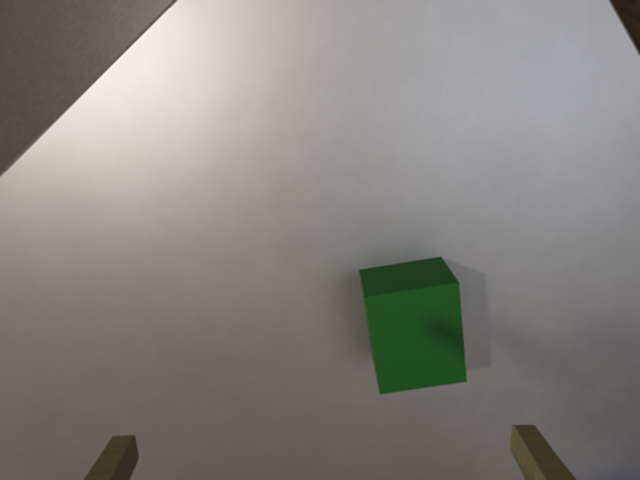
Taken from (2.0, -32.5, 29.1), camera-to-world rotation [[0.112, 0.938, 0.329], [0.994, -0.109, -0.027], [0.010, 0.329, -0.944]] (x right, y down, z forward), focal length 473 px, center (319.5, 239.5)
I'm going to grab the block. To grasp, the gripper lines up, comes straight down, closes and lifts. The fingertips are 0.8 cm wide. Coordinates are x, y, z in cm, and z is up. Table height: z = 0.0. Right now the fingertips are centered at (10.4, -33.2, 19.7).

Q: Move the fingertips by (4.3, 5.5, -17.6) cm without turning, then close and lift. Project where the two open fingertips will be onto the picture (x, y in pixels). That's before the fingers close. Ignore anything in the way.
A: (340, 283) and (487, 279)

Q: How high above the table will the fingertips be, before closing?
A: 2.2 cm

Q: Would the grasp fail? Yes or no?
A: No

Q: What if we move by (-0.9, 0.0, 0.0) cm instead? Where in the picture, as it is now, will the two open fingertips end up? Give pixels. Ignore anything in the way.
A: (128, 416) and (511, 406)

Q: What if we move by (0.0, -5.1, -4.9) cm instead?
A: (43, 354) and (309, 347)
